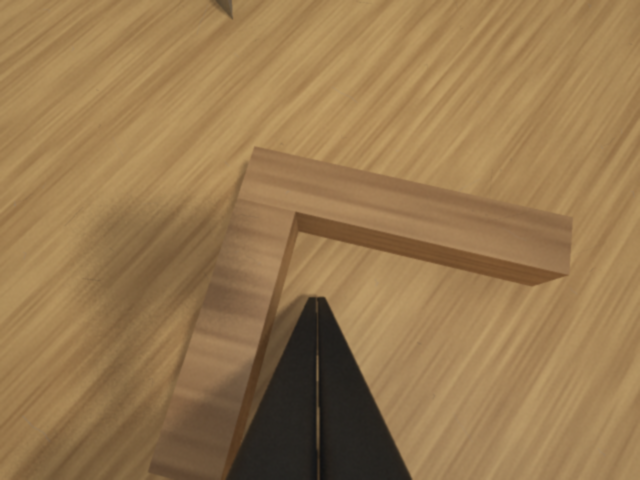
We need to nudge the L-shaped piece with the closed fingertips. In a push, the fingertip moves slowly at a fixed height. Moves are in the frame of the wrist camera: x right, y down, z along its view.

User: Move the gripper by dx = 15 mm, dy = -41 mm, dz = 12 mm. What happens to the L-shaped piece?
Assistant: It slides along with almost no turn.

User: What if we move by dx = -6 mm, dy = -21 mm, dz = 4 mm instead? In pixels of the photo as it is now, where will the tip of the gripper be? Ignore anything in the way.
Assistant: (298, 244)
